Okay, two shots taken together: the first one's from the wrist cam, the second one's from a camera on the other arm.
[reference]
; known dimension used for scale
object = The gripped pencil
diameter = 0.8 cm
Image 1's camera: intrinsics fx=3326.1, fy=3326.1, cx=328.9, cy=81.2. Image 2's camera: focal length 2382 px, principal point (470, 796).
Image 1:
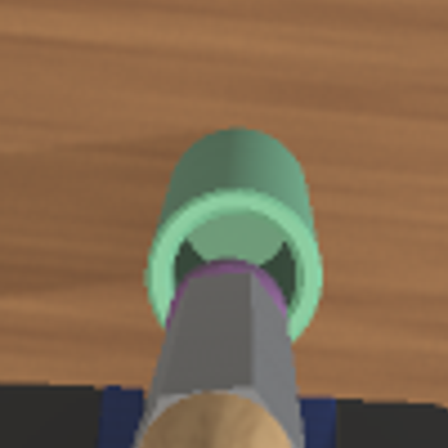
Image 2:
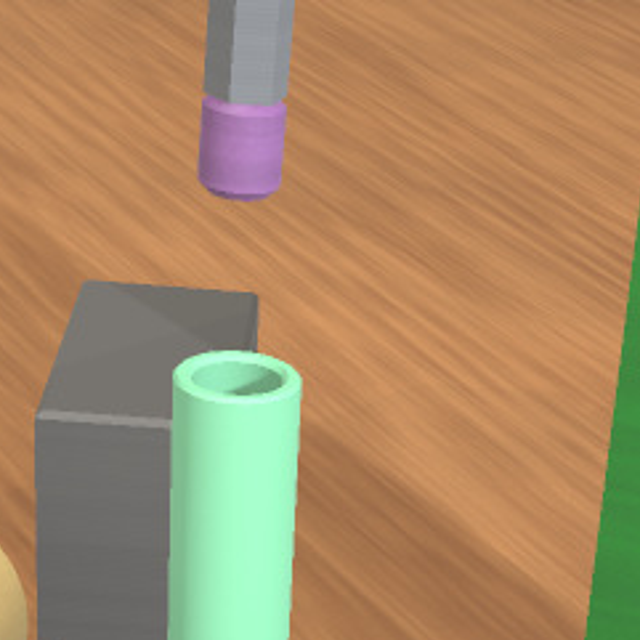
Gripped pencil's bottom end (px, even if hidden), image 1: (227, 315)
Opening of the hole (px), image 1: (234, 277)
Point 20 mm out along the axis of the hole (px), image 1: (232, 311)
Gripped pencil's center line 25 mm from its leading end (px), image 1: (225, 349)
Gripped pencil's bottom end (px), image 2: (238, 191)
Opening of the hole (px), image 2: (237, 374)
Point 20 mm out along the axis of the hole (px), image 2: (244, 179)
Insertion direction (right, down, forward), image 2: [-0.09, 0.84, 0.54]
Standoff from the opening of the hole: 18.8 mm
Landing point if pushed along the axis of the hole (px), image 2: (232, 374)
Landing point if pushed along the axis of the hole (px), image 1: (229, 283)

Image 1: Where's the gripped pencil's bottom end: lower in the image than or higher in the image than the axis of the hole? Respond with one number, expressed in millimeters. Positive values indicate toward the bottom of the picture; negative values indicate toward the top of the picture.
+0.4
